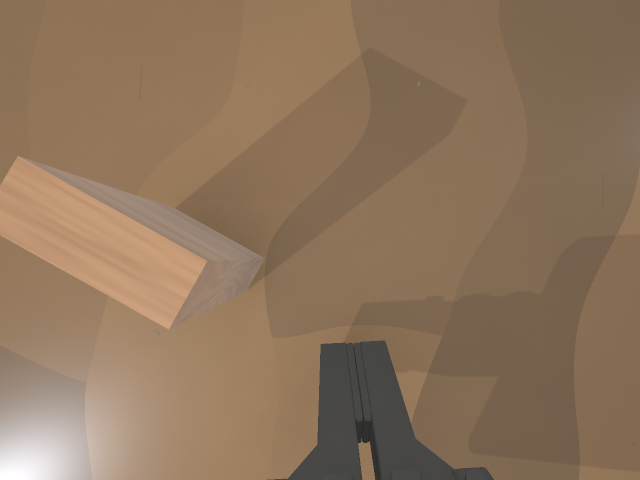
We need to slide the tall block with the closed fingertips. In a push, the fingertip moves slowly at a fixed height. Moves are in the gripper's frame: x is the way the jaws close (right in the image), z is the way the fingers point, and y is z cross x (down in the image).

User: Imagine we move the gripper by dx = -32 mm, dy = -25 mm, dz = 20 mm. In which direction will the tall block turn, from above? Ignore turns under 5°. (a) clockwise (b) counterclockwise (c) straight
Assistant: b

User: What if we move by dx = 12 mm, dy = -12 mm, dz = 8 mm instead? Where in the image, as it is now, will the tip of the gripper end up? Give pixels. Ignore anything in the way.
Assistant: (388, 308)
